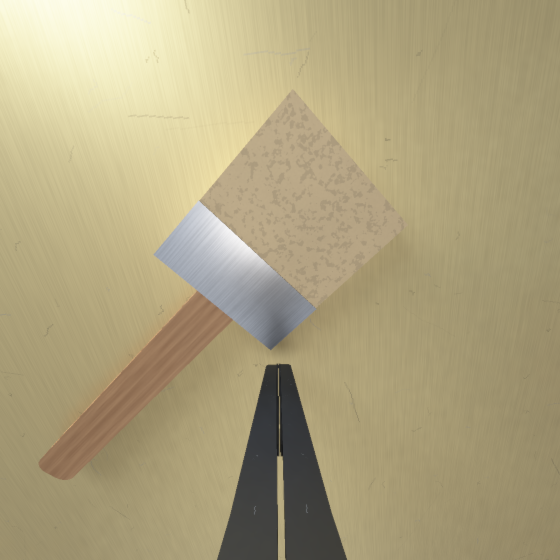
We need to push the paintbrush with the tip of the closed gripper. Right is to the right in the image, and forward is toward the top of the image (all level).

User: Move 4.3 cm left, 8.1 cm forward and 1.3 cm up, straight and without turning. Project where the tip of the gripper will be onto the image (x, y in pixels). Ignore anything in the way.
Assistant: [137, 172]

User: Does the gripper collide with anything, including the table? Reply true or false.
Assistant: true

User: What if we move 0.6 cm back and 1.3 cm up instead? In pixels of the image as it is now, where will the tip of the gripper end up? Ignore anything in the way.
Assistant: [278, 400]

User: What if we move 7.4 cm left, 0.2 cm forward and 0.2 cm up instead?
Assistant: [109, 368]

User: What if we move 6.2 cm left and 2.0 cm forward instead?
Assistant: [131, 330]

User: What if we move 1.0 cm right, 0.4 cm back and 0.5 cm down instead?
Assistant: [298, 368]
